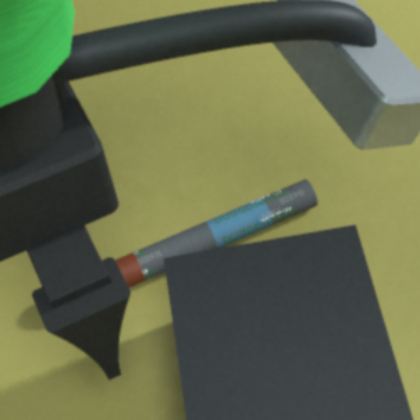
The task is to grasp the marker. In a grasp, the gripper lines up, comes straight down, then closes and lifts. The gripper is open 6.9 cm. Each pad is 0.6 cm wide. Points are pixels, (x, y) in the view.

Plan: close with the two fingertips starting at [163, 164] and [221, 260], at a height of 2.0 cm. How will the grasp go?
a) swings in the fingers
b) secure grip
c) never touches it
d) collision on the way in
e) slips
c
